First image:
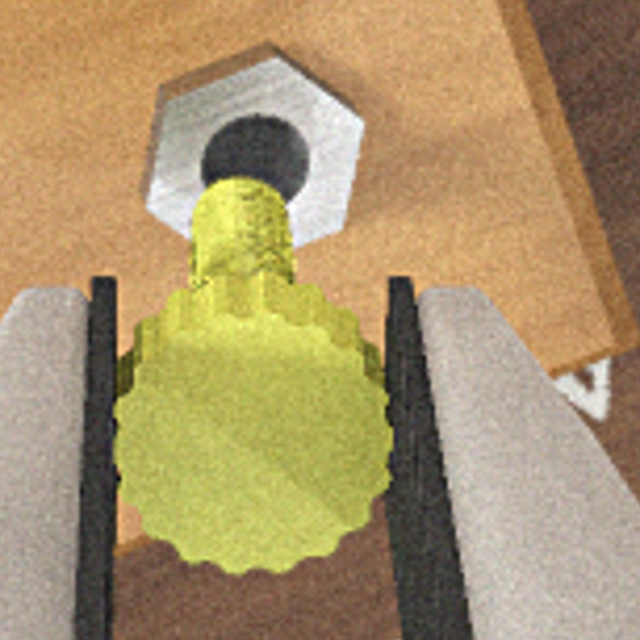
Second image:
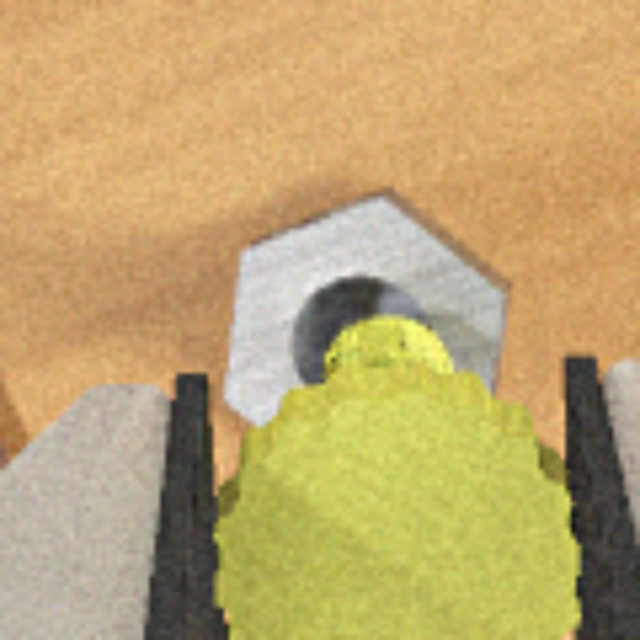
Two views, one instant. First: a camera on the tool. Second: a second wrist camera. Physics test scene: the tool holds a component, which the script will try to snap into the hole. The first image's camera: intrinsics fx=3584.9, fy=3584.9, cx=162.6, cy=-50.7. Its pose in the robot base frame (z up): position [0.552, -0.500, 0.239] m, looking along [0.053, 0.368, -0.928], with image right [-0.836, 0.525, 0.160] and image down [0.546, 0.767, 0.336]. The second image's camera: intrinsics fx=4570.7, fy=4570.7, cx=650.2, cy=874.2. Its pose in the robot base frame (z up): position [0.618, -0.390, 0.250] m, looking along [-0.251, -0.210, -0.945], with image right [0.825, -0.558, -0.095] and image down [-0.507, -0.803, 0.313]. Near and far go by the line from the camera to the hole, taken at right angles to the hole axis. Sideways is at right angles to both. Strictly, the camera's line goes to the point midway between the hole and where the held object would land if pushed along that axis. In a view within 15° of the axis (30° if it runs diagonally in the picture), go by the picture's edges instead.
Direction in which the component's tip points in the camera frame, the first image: [0.00, -0.30, 0.95]
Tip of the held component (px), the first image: (240, 223)
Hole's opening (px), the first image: (255, 165)
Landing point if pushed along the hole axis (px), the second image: (413, 343)
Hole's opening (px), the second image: (363, 347)
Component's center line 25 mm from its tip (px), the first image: (250, 404)
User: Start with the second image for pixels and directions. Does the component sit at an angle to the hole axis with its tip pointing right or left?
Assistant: Left
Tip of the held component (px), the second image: (388, 379)
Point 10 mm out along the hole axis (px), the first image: (287, 233)
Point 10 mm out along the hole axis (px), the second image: (328, 393)
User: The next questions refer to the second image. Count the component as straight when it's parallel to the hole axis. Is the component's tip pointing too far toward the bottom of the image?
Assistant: No
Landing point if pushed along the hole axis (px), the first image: (216, 170)
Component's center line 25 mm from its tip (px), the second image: (397, 538)
